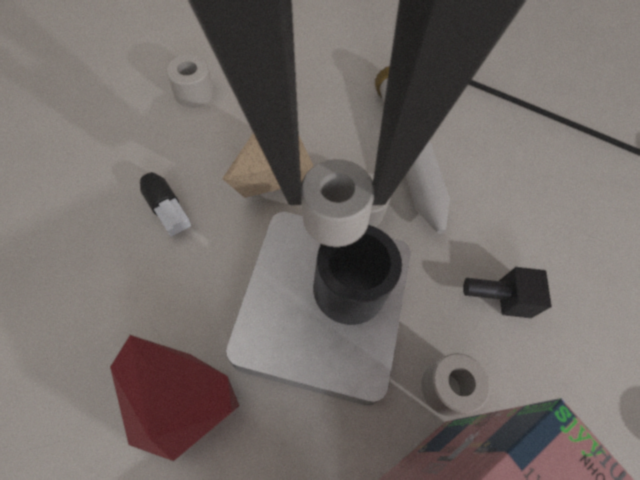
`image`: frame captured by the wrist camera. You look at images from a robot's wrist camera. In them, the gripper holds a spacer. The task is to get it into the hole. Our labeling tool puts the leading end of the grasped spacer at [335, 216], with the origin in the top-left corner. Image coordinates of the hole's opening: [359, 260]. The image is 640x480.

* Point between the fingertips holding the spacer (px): [336, 200]
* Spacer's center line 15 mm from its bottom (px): [337, 194]
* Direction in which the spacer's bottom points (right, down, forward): [0.00, 0.45, 0.89]
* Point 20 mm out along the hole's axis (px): [367, 237]
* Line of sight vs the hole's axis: 25°
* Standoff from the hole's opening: 17 mm
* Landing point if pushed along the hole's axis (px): [331, 237]
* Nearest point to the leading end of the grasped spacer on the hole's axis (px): [366, 241]

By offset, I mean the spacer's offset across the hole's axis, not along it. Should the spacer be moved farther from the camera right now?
No

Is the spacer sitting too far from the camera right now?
Yes

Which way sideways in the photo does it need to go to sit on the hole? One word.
right

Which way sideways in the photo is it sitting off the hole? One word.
left
